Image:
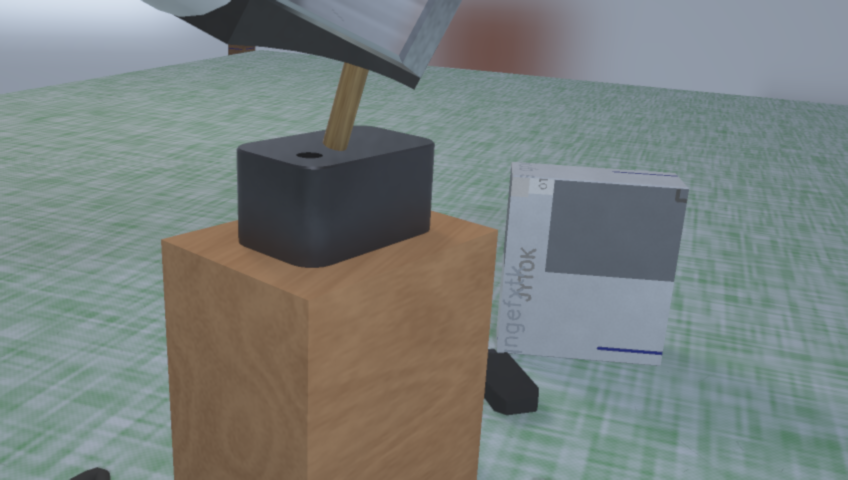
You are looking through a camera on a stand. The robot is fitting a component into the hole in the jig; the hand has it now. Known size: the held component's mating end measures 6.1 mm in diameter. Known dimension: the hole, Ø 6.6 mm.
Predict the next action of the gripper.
Tilt the component's tail end 13° to the left and 10° away from the viewer, pivoting on its tip. Move the component 6 mm to the left. Then slide it straight in.
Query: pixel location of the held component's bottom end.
(334, 145)
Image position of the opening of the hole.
(309, 155)
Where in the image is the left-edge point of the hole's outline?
(296, 154)
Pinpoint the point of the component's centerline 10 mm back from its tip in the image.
(345, 107)
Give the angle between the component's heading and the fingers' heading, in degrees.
67°
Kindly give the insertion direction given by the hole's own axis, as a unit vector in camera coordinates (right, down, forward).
[-0.05, 0.94, 0.32]
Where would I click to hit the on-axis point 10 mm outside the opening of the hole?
(309, 114)
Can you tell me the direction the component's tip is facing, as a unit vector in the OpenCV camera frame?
[-0.30, 0.84, 0.45]
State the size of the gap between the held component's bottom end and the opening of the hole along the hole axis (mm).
3 mm
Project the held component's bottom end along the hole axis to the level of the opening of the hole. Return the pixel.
(334, 155)
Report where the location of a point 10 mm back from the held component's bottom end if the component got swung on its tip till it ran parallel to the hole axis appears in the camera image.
(335, 104)
